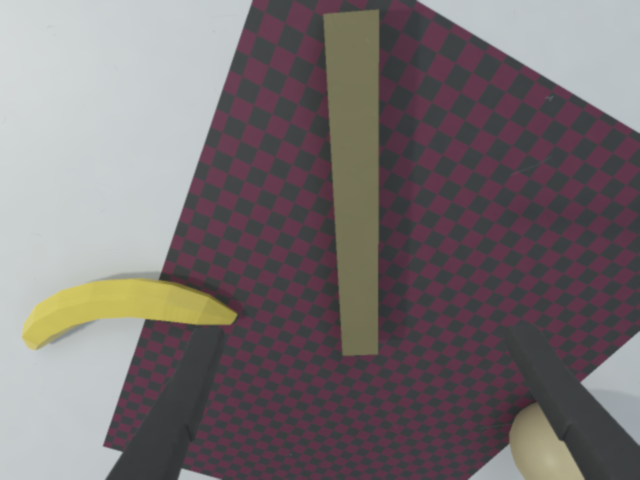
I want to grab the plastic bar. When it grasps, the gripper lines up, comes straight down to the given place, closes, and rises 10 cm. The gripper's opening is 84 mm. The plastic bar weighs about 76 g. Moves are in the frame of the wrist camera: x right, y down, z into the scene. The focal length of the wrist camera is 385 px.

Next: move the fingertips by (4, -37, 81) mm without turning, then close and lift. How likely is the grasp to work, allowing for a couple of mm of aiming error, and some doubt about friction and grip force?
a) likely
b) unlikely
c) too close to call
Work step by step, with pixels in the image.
Open fingertips: (272, 225) and (436, 223)
Their height above the table: 27 mm
Way in: clear.
Between the pads: nothing. They close 8 mm short of it.
Answer: b
